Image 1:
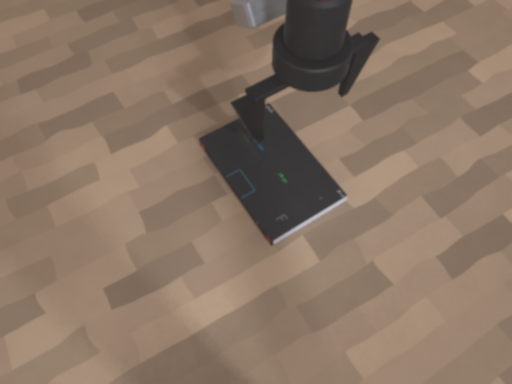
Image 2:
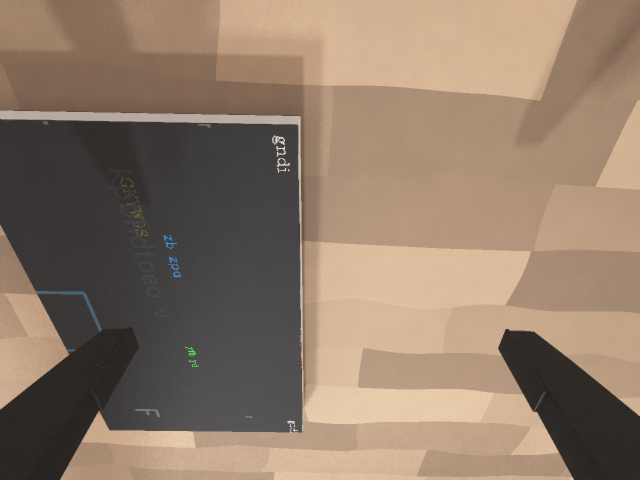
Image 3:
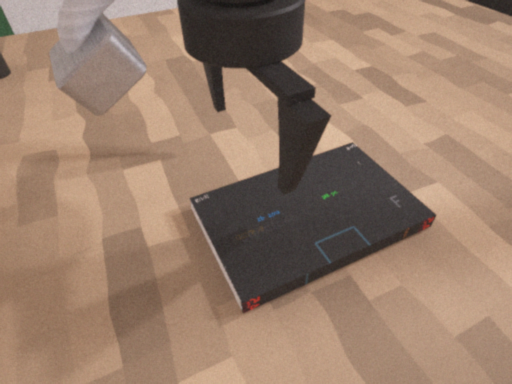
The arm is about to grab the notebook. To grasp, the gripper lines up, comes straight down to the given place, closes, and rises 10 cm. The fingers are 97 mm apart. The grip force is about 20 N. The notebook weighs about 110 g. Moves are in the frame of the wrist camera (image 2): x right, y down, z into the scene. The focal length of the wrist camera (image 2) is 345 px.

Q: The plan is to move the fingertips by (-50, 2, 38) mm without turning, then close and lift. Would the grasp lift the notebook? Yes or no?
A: Yes

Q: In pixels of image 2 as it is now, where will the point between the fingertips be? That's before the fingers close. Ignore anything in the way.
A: (185, 313)

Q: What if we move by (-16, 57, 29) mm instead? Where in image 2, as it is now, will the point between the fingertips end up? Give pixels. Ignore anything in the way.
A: (273, 478)

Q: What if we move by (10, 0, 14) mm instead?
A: (352, 324)

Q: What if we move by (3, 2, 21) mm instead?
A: (329, 326)

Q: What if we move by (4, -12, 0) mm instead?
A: (333, 291)

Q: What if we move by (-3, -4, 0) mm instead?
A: (307, 322)
